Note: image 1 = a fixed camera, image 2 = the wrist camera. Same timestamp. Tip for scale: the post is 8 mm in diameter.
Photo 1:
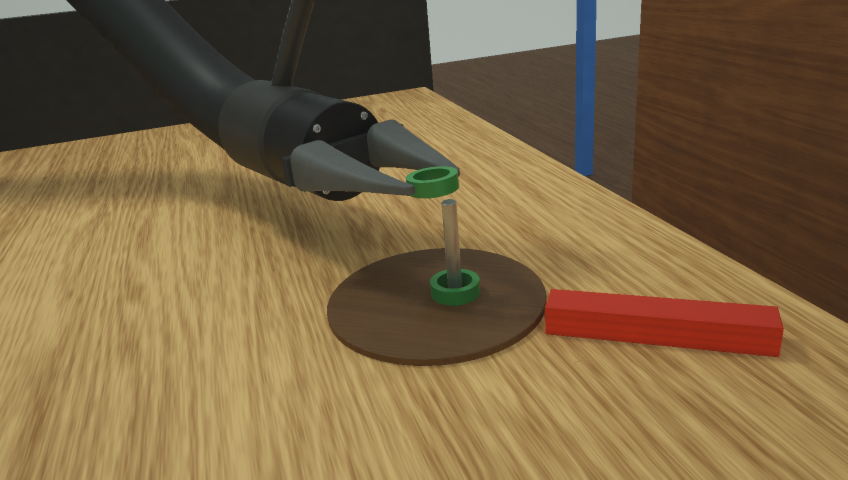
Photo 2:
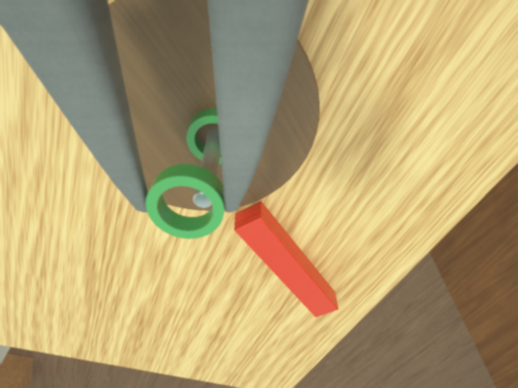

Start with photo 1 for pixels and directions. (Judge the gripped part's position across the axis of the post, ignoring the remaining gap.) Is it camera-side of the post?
No.

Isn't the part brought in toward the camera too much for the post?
No

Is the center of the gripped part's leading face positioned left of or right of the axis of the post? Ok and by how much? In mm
left, 7.5 mm

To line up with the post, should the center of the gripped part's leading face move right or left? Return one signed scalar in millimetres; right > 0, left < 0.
7.5

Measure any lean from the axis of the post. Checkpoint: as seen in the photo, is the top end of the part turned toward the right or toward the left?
left

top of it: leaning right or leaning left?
left
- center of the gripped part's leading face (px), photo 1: (433, 189)
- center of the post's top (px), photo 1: (448, 201)
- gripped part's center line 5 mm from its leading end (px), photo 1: (432, 180)
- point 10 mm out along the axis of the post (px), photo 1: (447, 183)
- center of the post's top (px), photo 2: (202, 200)
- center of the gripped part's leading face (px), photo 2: (189, 195)
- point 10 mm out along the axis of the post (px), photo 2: (199, 217)
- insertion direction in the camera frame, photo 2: [0.00, -0.62, 0.78]
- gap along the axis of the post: 5.9 mm
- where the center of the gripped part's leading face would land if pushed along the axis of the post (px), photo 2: (191, 186)
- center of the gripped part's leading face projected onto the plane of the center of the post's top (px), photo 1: (434, 200)
